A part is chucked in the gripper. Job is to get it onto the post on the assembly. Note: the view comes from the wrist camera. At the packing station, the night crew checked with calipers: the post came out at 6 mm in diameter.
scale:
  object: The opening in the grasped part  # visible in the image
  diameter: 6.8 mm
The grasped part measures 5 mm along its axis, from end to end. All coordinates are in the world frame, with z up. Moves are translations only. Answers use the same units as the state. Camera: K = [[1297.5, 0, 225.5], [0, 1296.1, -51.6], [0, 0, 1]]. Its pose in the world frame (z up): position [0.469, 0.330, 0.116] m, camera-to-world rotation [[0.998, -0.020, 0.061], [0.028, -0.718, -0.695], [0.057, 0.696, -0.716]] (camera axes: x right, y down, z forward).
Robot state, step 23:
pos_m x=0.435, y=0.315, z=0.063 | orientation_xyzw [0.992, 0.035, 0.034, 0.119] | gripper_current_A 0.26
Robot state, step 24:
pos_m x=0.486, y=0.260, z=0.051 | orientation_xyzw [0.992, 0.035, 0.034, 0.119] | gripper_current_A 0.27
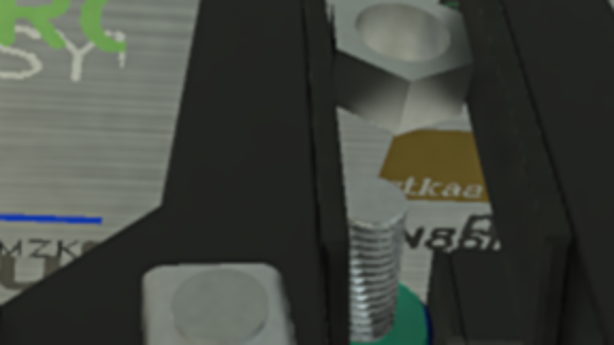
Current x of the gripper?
0.486 m
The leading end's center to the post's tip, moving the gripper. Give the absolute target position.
x=0.487, y=0.244, z=0.050
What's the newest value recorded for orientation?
[0.992, 0.035, 0.034, 0.119]
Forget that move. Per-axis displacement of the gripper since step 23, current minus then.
x=0.051, y=-0.055, z=-0.012
